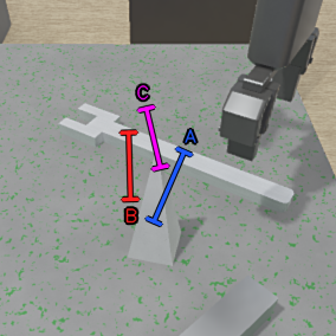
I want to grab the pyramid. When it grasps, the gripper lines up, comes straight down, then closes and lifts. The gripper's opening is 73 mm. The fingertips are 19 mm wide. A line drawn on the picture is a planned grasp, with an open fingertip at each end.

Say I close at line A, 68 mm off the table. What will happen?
It's held firmly, and lifts cleanly.
